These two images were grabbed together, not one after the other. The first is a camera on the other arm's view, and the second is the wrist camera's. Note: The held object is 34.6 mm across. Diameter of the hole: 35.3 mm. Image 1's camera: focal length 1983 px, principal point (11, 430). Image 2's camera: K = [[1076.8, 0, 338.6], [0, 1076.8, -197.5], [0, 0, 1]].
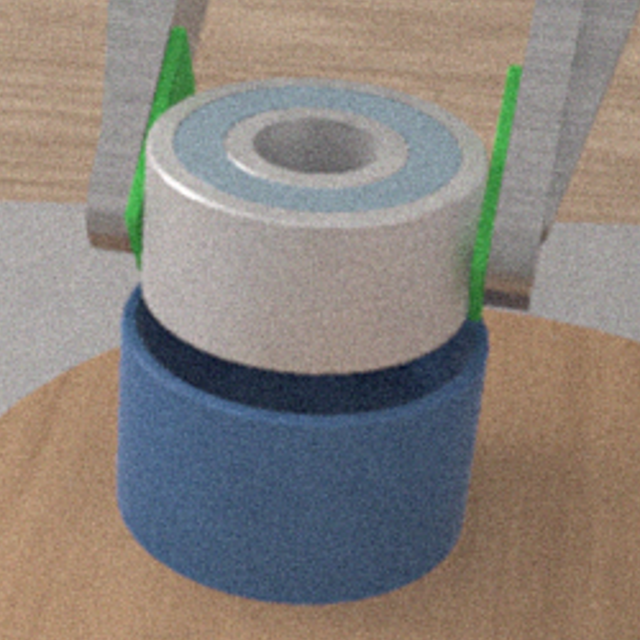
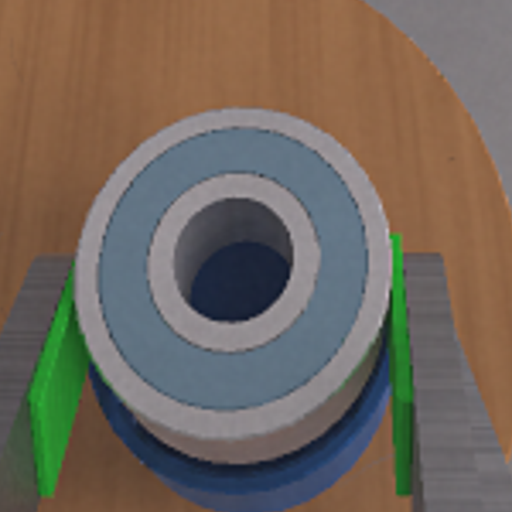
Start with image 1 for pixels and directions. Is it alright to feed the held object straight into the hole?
Yes. It's lined up and straight, so guide it straight in.
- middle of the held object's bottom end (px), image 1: (303, 286)
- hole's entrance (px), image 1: (303, 322)
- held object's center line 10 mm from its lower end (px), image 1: (311, 203)
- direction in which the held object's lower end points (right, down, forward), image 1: [0.01, 0.83, 0.56]
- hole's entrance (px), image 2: (243, 306)
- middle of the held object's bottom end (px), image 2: (244, 297)
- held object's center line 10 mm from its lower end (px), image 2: (237, 274)
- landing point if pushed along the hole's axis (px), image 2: (246, 306)
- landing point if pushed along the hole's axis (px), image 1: (300, 321)
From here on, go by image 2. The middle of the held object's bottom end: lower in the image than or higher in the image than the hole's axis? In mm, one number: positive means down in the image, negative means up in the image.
0.0
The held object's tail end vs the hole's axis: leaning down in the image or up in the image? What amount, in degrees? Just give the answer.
0°
